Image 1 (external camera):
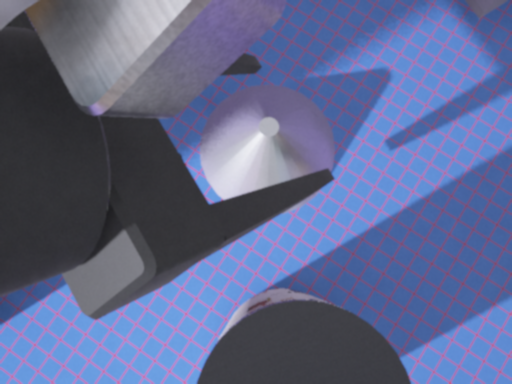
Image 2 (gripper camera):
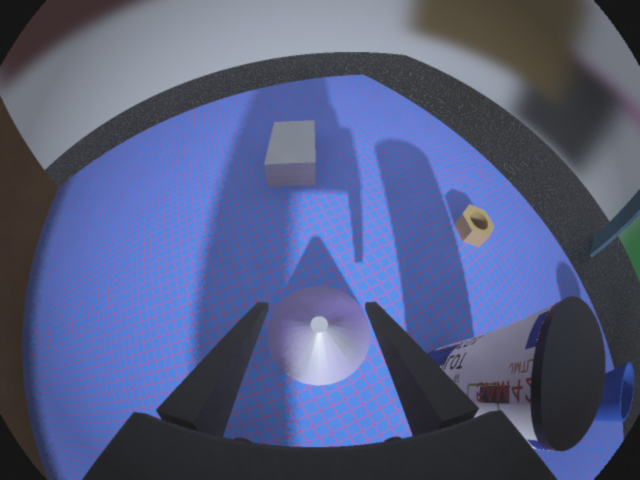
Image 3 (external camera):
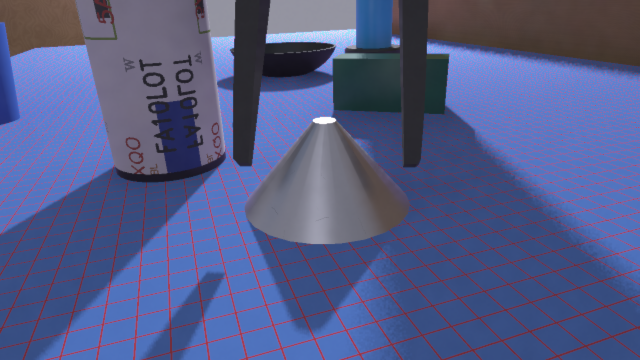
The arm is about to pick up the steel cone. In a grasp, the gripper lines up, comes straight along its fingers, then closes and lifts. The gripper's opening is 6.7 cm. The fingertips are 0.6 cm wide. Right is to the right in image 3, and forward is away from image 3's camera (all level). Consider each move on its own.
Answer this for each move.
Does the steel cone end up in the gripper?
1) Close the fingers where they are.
No
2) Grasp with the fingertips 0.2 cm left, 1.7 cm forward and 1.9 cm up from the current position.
No
